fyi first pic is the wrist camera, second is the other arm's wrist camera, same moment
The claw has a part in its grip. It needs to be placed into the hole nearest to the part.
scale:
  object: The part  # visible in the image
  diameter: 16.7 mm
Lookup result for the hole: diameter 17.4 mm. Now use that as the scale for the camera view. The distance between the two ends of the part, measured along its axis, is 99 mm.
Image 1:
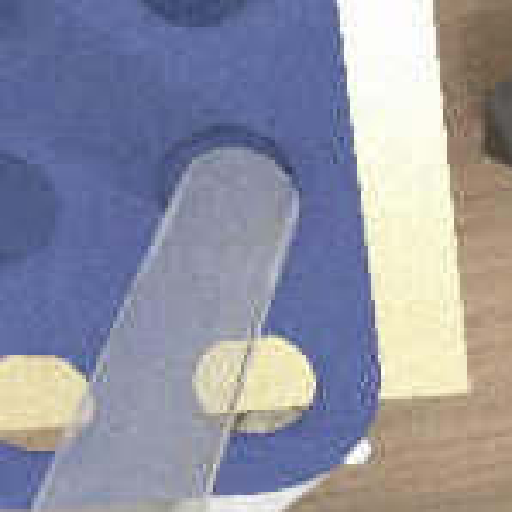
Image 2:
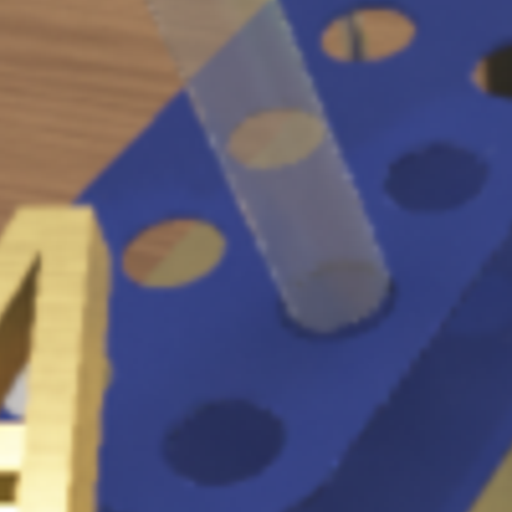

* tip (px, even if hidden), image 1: (239, 197)
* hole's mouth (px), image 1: (225, 188)
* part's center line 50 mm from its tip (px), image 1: (157, 410)
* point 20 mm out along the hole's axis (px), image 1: (225, 257)
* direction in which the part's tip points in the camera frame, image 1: [0.28, -0.38, 0.88]
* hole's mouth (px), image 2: (336, 298)
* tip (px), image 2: (341, 297)
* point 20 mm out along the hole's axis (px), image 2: (315, 202)
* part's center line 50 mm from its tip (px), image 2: (225, 30)
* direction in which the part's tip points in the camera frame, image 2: [0.30, 0.70, 0.65]
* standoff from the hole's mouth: 1.5 mm
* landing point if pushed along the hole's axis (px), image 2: (342, 304)
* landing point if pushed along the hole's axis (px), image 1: (239, 192)

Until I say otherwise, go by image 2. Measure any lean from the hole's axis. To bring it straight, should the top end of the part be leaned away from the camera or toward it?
Lean it 5.8 degrees toward the camera.

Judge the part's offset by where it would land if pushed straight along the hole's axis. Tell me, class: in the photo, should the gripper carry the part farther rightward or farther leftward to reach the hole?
It should carry it farther leftward.

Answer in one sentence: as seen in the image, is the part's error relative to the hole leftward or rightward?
Its error is rightward.

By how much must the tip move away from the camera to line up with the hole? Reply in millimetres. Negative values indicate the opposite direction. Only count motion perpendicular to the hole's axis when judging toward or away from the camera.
+1.7

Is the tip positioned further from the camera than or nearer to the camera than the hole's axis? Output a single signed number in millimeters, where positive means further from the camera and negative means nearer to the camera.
-1.7

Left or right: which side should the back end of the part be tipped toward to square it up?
Right

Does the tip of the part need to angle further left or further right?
Further left
